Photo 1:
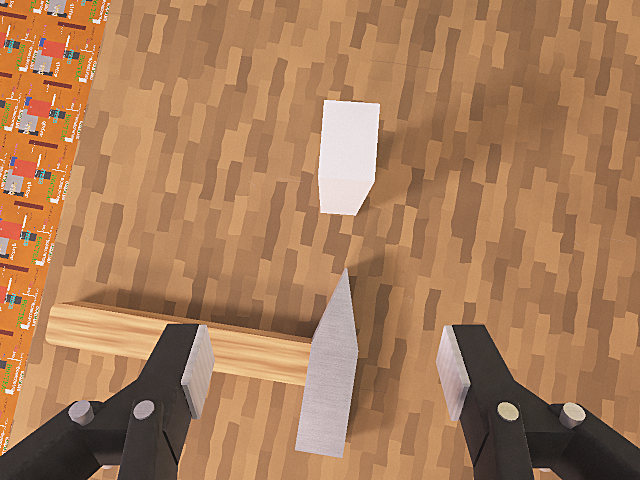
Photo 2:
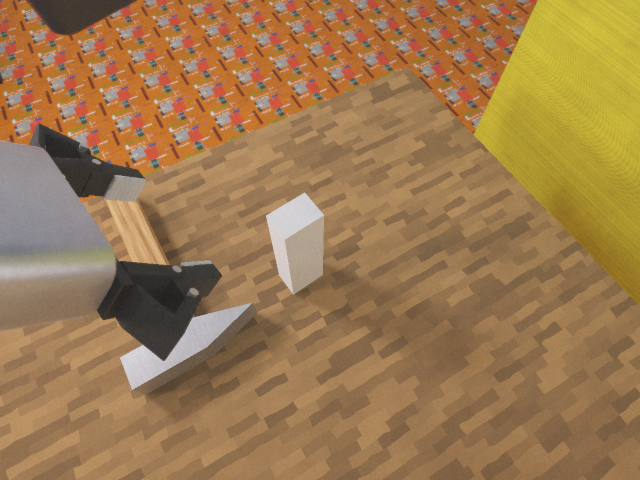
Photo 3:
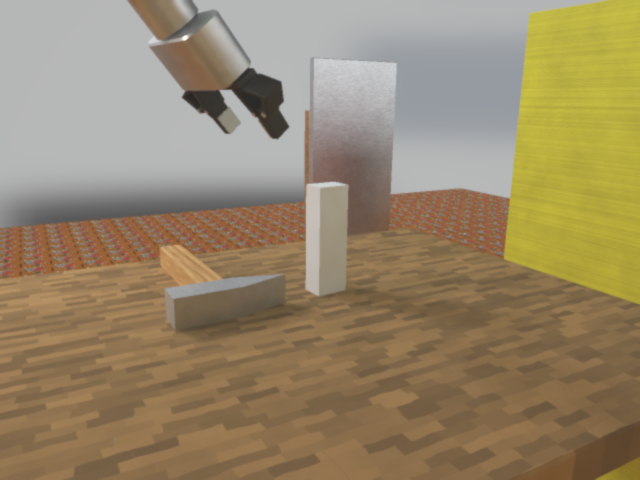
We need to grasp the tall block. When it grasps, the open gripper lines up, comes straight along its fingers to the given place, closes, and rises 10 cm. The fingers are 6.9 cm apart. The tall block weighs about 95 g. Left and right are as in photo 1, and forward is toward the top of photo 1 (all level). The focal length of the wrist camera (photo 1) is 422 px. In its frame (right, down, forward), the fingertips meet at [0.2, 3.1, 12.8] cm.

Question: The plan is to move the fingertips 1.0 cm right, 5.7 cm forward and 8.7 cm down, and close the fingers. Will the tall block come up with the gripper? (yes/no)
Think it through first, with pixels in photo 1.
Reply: Open fingertips: [278, 201] and [411, 201]
Their height above the table: 8.6 cm
Way in: clear.
The fingers overlap it by 0.3 cm from their tips.
They only catch its edge, so the first finger pushes it aside.
Answer: no

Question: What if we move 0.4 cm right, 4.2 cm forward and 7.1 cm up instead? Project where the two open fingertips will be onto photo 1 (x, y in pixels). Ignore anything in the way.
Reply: [108, 128] and [594, 126]

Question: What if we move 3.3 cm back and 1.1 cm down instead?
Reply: [218, 440] and [432, 442]

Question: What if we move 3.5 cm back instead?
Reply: [209, 462] and [441, 463]

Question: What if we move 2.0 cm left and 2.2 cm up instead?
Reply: [111, 356] and [384, 358]

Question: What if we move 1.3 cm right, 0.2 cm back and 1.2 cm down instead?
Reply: [258, 342] and [467, 343]

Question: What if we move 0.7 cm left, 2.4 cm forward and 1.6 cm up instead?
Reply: [171, 263] and [427, 263]

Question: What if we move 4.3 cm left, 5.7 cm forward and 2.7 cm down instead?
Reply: [121, 177] and [303, 177]
